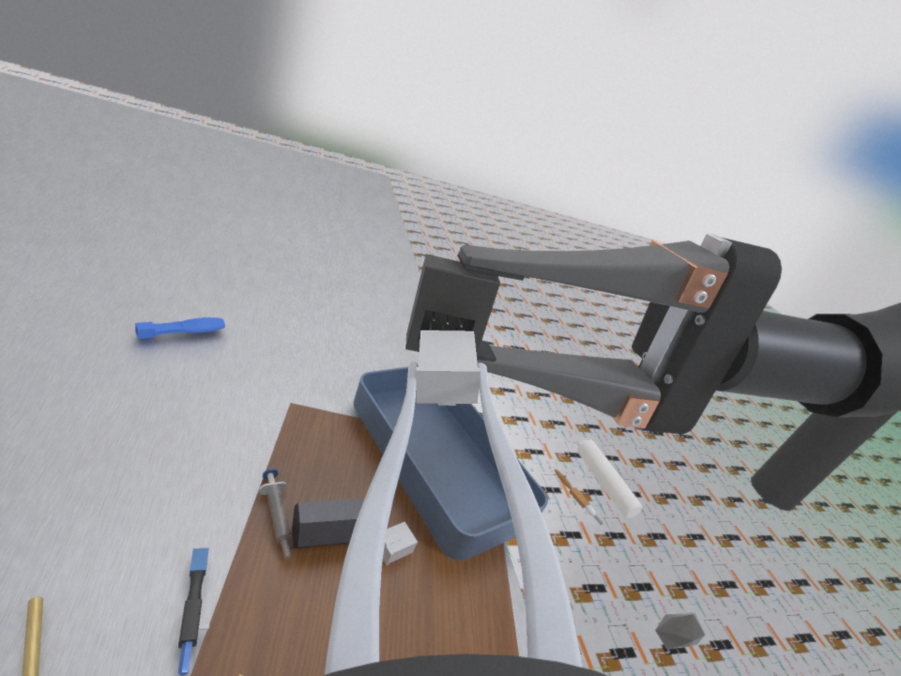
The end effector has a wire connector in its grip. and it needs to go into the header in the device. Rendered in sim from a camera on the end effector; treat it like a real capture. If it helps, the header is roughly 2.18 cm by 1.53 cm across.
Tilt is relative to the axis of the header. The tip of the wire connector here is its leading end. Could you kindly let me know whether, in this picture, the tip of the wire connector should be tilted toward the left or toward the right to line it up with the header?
The tip should be tilted toward the left.
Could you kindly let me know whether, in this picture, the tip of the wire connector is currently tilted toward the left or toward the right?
The tip is tilted toward the right.
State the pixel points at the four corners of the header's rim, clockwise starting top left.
[425, 309], [475, 320], [466, 351], [417, 341]
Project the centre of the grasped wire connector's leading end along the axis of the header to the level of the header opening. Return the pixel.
[445, 331]
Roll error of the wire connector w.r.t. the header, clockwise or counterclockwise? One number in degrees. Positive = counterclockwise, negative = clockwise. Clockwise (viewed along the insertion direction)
12.7
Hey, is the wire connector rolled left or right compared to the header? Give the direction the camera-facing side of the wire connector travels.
Left
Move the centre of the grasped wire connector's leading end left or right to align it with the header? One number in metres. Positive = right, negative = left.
0.0002
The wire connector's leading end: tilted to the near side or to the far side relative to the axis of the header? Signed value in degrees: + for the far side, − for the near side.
-6.0
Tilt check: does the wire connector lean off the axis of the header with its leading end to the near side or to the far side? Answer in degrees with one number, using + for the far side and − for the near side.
-6.0
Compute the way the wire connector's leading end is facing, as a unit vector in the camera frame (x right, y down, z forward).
[-0.02, -0.55, 0.83]
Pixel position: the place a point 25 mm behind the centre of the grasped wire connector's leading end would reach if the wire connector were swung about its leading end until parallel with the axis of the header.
[449, 378]
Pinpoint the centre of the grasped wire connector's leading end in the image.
[446, 345]
